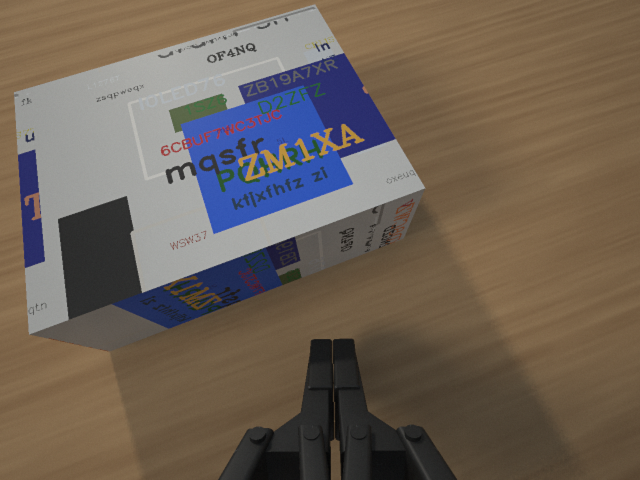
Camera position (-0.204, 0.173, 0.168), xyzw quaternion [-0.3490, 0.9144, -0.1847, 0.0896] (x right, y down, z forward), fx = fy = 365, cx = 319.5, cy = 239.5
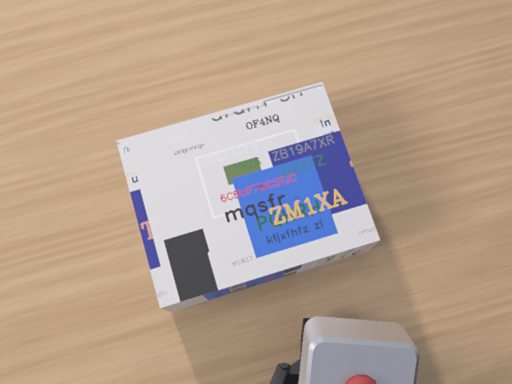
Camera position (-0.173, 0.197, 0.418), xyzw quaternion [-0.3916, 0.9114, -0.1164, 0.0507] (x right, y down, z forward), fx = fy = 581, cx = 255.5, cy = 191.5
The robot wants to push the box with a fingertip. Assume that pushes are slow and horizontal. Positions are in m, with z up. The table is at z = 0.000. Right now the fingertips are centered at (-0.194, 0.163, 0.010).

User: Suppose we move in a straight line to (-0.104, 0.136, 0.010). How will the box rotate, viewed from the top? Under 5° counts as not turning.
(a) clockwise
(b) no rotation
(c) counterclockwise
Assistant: b

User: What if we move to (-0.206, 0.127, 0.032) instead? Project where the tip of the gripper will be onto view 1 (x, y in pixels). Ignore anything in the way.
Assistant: (420, 304)
